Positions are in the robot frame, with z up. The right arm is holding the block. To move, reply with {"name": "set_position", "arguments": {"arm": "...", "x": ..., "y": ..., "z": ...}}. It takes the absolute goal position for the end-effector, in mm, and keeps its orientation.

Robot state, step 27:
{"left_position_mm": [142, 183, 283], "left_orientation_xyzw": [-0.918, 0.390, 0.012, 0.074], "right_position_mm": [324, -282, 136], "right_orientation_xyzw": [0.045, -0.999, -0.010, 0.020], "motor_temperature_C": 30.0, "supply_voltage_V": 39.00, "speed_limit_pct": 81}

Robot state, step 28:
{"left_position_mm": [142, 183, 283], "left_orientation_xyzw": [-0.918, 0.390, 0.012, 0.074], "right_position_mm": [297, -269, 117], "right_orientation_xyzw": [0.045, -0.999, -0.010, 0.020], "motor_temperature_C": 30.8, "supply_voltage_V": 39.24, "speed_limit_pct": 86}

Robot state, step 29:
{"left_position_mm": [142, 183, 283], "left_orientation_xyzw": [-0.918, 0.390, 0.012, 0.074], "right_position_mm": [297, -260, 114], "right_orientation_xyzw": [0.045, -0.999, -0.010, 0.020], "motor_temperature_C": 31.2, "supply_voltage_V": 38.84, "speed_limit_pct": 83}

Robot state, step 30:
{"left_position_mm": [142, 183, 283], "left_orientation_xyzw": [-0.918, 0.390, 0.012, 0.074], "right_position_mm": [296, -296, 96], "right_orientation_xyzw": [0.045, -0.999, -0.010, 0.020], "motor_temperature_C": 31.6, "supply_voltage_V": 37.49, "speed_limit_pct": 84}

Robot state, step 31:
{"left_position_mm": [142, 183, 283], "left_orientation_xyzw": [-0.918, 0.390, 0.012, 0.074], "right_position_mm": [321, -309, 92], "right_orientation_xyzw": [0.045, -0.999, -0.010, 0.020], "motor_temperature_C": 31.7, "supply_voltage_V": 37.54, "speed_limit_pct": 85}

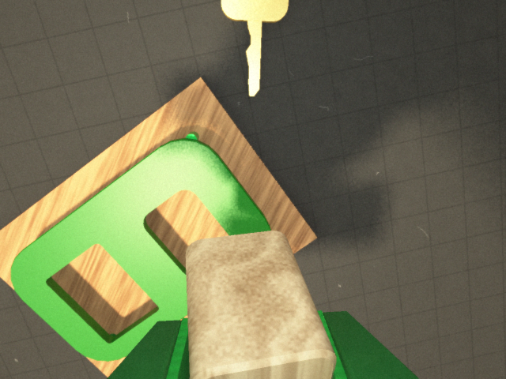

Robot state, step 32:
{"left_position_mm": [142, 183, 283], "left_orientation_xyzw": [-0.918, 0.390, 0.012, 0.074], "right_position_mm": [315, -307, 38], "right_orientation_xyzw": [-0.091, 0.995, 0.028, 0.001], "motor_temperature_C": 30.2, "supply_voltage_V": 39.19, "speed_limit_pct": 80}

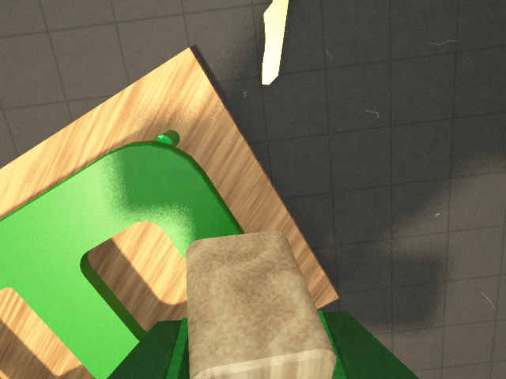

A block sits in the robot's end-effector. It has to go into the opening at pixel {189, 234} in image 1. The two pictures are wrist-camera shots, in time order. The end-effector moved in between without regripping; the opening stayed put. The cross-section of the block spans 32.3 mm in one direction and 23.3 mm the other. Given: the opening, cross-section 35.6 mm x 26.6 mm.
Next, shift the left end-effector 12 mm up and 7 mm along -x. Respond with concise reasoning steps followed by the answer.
Now at [142, 183, 283]
Move by [-7, 0, 12]
x: 142 - 7 = 135
y: 183 + 0 = 183
z: 283 + 12 = 295
Answer: {"name": "set_position", "arguments": {"arm": "left", "x": 135, "y": 183, "z": 295}}
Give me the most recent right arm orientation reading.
[-0.091, 0.995, 0.028, 0.001]
